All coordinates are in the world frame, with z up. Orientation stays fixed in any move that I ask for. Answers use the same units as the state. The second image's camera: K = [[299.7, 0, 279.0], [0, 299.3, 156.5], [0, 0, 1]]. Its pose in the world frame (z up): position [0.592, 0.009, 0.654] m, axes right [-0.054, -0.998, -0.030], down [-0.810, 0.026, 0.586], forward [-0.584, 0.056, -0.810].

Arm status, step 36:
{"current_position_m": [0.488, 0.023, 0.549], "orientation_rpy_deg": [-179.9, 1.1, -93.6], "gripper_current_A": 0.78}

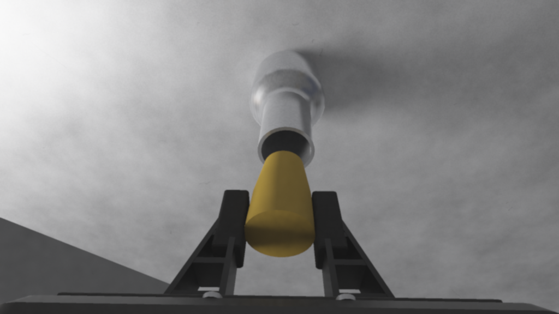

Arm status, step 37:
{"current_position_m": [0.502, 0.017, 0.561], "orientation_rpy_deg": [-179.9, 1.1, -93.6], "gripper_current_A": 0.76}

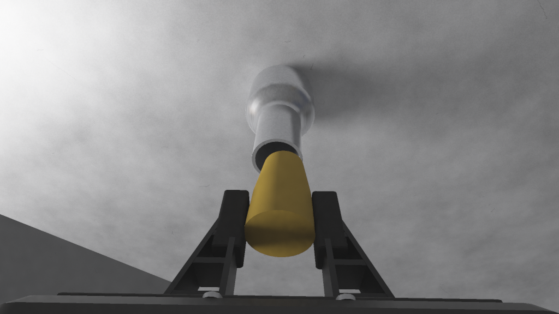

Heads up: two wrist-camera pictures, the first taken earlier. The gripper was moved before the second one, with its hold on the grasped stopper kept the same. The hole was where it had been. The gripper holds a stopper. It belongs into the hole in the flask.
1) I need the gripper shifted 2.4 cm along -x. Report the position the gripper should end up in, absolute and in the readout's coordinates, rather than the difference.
[0.478, 0.017, 0.561]
